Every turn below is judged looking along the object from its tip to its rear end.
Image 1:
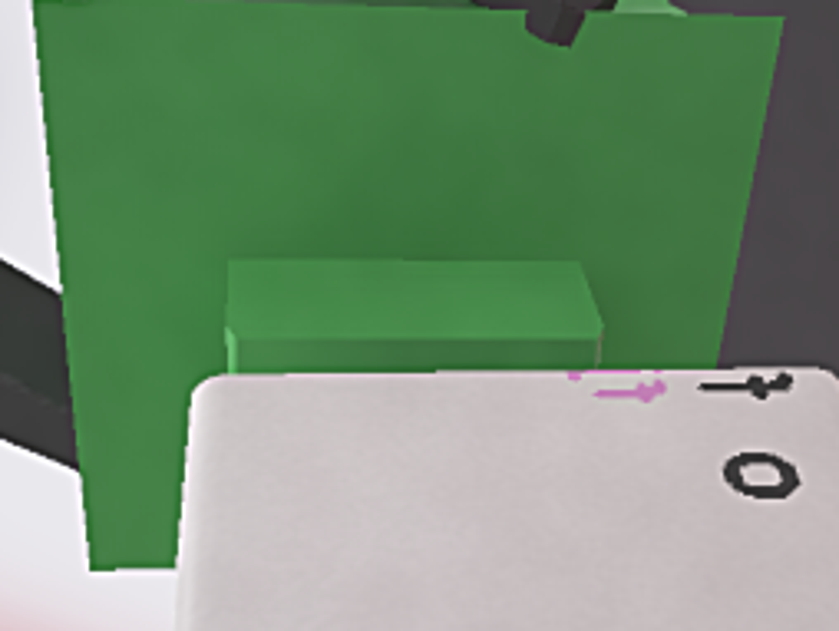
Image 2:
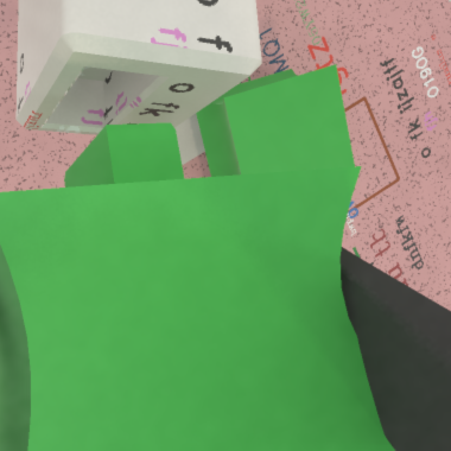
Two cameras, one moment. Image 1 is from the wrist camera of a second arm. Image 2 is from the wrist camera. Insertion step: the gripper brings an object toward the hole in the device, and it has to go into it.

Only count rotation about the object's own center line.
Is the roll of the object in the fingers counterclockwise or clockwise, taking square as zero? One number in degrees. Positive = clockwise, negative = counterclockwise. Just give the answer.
-17

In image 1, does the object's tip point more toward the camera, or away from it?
toward

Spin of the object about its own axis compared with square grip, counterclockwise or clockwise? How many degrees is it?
counterclockwise, 17°
